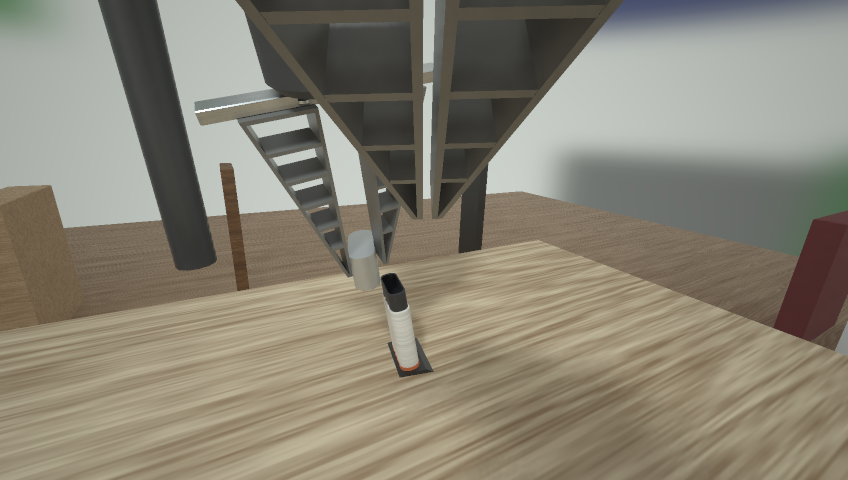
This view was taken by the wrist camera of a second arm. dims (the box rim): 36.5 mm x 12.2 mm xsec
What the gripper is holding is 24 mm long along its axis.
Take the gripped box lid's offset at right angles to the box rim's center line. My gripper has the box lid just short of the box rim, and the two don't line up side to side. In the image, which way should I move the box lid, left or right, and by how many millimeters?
Right, 16 mm
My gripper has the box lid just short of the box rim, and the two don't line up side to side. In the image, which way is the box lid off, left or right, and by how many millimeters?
Left, 16 mm
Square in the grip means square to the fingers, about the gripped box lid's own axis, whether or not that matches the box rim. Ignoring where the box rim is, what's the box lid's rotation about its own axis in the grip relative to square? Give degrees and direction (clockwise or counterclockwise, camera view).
16° clockwise
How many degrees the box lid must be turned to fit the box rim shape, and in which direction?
7° counterclockwise
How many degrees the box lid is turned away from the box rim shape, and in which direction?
7° clockwise
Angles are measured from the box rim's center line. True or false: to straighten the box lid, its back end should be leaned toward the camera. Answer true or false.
false
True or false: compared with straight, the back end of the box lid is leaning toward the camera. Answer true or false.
true
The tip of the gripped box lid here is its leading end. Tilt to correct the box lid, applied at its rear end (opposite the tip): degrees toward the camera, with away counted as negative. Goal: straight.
-7°
